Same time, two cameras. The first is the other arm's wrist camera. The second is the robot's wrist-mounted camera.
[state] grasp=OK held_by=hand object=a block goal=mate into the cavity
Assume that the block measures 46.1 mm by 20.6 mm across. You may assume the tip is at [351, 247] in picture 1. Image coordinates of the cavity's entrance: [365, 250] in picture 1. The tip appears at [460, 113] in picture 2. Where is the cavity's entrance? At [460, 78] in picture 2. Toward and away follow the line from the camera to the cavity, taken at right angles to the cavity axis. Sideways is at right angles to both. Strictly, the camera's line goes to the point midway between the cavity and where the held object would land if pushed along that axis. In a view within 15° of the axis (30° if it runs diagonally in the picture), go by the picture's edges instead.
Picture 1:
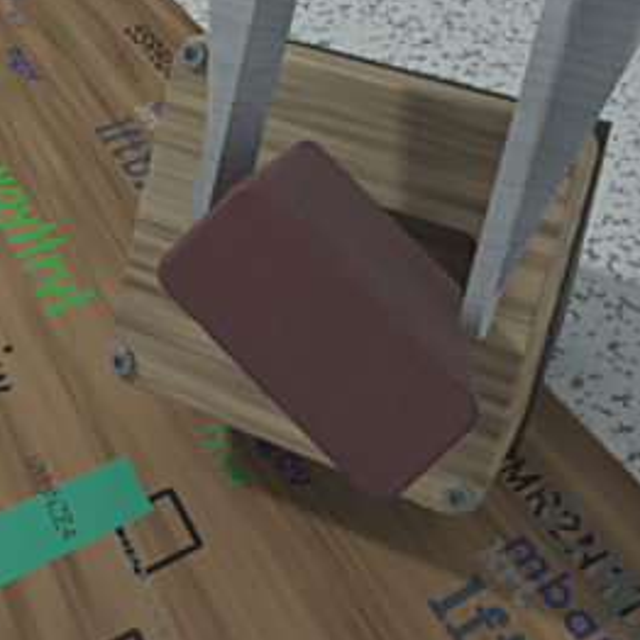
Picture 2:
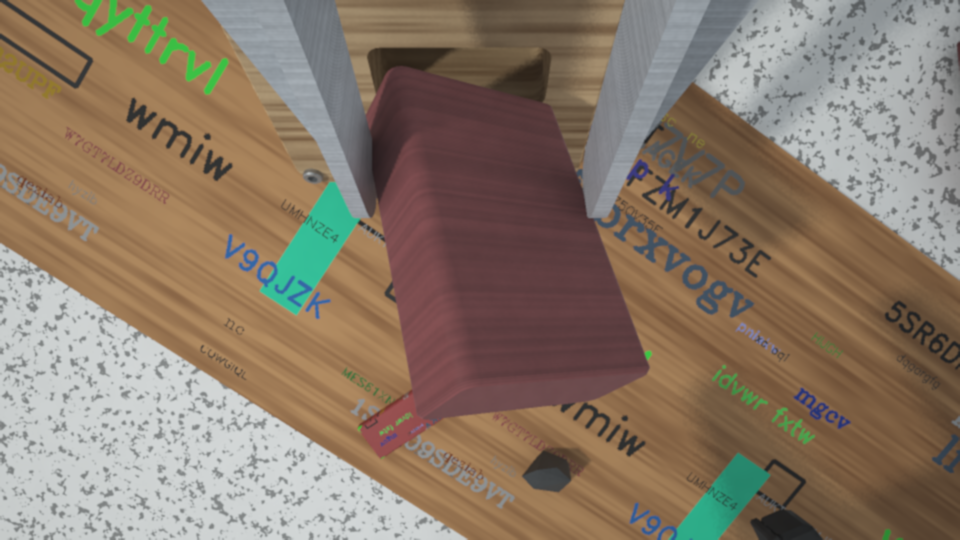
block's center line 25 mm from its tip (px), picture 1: [342, 271]
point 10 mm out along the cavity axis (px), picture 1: [352, 257]
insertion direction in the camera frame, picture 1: [0.36, -0.02, 0.93]
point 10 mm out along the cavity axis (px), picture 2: [459, 108]
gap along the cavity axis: 14.2 mm
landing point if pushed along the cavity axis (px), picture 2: [461, 70]
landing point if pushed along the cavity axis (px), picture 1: [371, 237]

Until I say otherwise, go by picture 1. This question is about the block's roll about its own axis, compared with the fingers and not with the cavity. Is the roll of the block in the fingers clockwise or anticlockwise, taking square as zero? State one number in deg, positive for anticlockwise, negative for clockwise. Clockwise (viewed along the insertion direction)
-30

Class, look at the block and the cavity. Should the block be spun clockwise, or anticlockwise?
anticlockwise

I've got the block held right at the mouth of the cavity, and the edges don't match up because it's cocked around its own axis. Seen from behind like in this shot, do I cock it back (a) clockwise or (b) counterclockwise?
b

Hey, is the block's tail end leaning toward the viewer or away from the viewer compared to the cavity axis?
toward

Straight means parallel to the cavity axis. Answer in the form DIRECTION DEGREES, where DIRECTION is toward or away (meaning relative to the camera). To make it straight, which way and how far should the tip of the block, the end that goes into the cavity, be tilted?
toward 11

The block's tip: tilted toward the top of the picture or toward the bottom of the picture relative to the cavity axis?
up

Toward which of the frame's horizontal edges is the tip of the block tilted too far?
Toward the top edge

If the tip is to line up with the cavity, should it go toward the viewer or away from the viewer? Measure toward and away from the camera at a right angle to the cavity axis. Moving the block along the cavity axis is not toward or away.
away

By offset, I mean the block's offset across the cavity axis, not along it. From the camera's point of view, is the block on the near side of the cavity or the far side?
The near side.
